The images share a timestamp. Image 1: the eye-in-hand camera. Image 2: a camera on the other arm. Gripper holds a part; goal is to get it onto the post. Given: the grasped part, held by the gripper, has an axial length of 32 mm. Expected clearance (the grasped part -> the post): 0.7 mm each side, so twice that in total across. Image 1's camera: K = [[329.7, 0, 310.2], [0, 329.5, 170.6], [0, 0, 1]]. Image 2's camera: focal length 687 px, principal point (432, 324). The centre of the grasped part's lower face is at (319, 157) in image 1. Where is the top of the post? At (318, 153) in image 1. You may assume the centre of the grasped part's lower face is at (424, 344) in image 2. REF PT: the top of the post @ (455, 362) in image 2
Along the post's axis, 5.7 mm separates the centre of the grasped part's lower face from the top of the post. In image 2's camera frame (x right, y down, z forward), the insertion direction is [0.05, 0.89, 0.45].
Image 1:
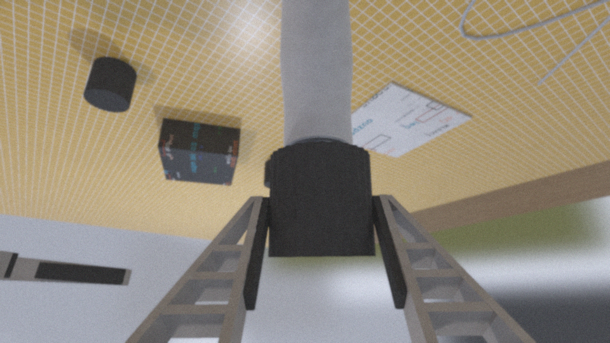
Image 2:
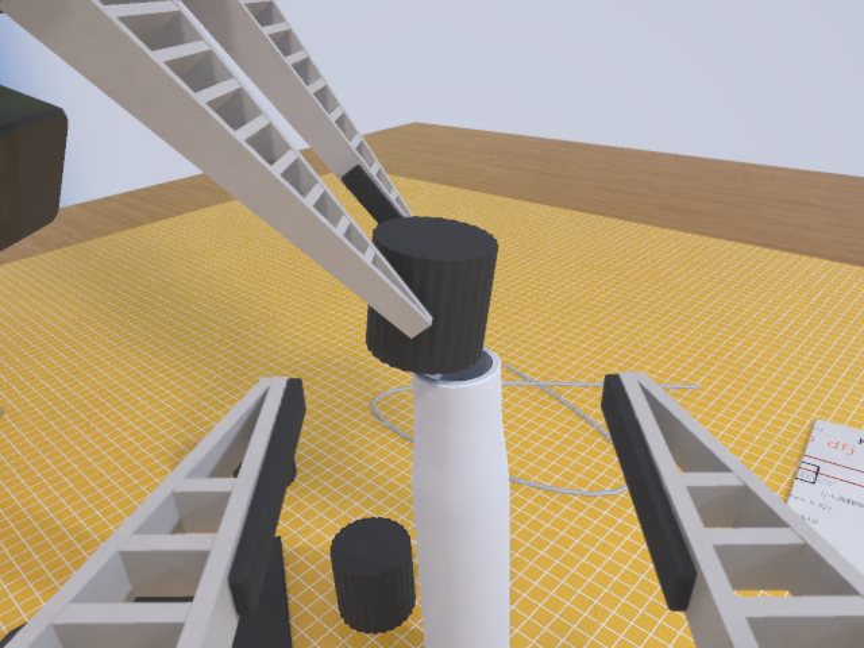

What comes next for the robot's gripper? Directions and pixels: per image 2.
Tilt the part's rear end 9° left, pivoting on its leading end. Shift the part 9 mm right and 1 mm closer to the camera. Then push it straight on.
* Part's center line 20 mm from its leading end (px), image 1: (320, 218)
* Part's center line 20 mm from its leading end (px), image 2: (431, 278)
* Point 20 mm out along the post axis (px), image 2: (453, 297)
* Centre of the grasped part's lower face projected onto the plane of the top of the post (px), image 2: (425, 362)
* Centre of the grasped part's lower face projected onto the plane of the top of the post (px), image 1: (319, 142)
